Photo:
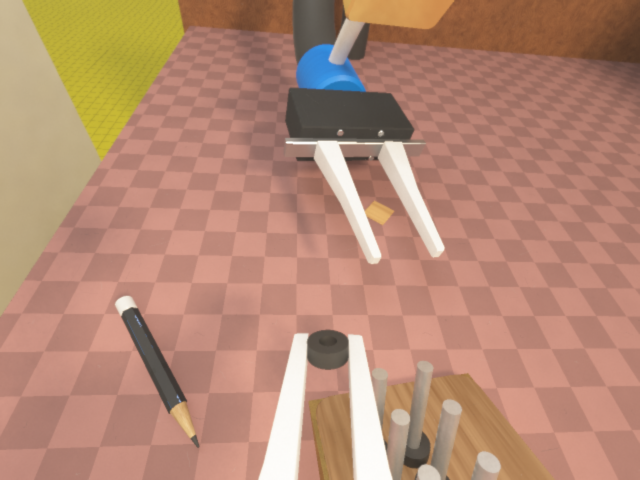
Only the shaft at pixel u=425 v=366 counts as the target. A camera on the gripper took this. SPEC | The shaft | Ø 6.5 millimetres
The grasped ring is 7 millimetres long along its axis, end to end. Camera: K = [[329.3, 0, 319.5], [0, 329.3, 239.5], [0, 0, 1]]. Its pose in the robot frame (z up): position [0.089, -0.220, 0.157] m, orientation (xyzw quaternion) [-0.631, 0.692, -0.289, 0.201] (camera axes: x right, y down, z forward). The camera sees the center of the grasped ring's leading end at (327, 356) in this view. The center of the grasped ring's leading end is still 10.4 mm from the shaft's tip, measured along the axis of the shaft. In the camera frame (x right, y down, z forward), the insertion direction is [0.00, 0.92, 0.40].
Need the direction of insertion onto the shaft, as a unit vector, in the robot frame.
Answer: [-0.44, -0.03, -0.90]

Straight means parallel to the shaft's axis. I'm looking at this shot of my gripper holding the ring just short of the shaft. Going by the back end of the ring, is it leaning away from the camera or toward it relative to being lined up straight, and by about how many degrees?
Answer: Away from the camera, 7°

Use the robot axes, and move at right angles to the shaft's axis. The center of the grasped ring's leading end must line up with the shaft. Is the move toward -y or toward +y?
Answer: -y

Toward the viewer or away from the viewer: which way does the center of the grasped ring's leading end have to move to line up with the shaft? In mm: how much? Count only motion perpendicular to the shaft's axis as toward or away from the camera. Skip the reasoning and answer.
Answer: 14.5 mm away

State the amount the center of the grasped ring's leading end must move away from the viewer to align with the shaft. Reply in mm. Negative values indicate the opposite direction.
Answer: +14.5

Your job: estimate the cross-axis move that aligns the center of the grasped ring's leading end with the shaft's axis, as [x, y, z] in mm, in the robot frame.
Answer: [-0.2, -41.3, 1.3]

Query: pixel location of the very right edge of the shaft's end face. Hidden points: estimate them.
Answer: (433, 367)

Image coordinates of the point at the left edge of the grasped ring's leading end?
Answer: (307, 354)

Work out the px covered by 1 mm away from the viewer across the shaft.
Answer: 1.8

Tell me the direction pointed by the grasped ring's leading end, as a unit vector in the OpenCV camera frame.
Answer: [0.01, 0.96, 0.27]

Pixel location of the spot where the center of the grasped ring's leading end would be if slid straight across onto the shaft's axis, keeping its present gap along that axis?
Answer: (428, 346)

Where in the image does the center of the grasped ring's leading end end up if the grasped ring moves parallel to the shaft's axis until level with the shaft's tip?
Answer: (327, 376)
